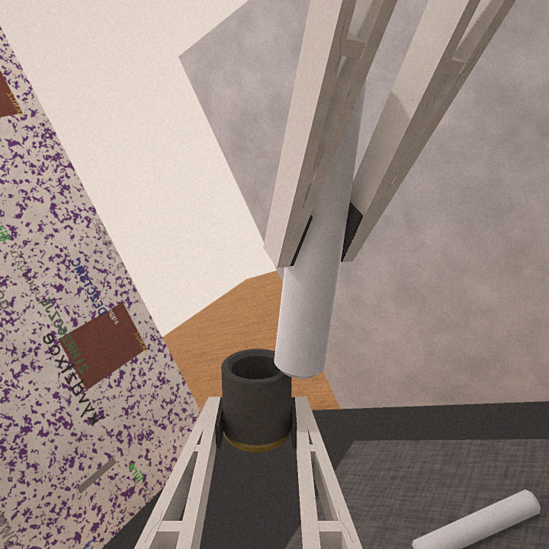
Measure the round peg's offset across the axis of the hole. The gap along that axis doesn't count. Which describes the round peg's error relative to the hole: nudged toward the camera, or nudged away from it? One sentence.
It's nudged toward the camera.

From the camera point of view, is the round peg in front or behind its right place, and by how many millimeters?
In front, 6.5 mm

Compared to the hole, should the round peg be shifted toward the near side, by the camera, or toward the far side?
Toward the far side, 6.5 mm.

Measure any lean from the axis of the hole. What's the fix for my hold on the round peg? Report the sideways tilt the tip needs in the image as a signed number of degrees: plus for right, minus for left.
6°

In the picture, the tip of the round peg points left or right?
left

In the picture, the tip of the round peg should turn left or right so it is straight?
right

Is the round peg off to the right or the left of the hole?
It's off to the right.

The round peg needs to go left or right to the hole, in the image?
Left
